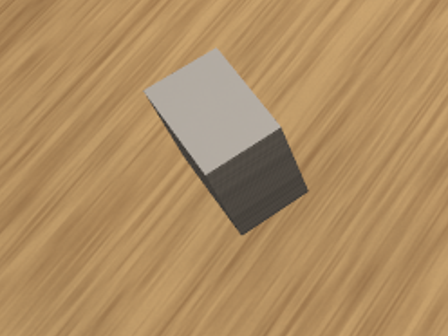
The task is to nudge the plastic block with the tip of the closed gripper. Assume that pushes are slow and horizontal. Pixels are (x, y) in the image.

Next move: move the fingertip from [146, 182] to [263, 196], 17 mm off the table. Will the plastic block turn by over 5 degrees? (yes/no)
yes
